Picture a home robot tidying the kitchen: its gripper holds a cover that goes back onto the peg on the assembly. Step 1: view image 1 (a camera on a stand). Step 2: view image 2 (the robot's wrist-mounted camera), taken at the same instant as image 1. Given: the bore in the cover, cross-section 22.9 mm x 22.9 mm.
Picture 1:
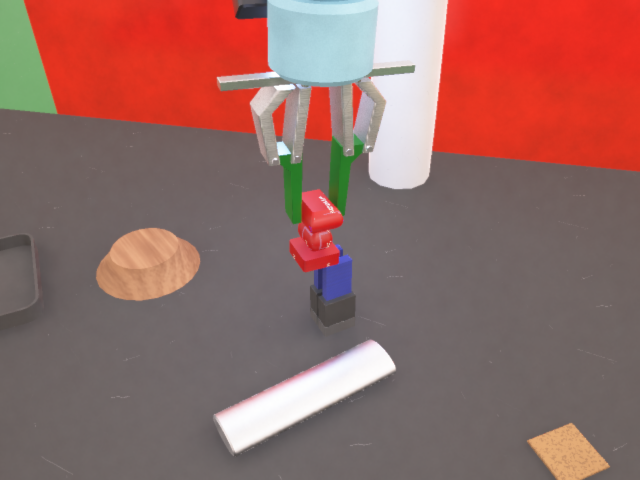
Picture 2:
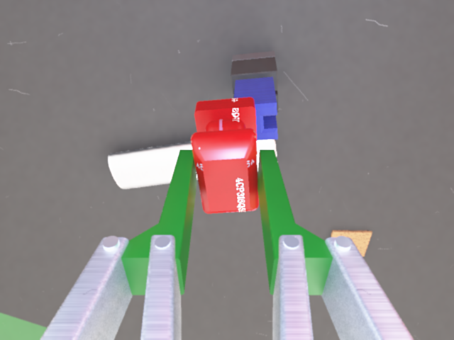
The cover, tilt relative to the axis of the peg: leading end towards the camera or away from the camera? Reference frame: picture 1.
Towards
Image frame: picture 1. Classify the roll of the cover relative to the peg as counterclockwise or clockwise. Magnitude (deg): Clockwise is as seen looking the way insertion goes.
Clockwise, 2°
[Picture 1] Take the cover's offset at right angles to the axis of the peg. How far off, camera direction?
5 mm too close to the camera.
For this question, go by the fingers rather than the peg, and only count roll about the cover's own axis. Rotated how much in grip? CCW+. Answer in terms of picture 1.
+5°
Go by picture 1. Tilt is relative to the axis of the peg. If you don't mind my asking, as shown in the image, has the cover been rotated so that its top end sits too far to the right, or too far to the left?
Its top end sits 3° too far to the right.
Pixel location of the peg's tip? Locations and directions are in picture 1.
[332, 254]
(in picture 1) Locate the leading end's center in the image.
[313, 257]
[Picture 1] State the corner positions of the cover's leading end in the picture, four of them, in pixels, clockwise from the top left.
[288, 251], [323, 242], [339, 263], [304, 273]
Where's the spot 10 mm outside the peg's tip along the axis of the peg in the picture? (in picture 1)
[332, 244]
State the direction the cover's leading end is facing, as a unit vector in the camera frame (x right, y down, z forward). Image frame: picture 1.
[-0.03, 0.81, 0.58]
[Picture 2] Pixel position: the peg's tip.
[256, 124]
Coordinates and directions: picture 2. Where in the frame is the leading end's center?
[227, 124]
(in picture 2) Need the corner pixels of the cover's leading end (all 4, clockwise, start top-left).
[195, 101], [254, 96], [256, 145], [203, 149]
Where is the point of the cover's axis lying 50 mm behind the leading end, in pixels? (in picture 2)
[227, 183]
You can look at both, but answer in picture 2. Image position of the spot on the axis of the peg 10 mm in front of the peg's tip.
[256, 134]
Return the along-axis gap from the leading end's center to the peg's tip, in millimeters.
1 mm
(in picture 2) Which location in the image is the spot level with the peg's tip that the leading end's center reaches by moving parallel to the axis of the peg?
[227, 123]
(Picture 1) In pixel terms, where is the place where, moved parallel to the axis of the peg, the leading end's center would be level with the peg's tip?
[313, 258]
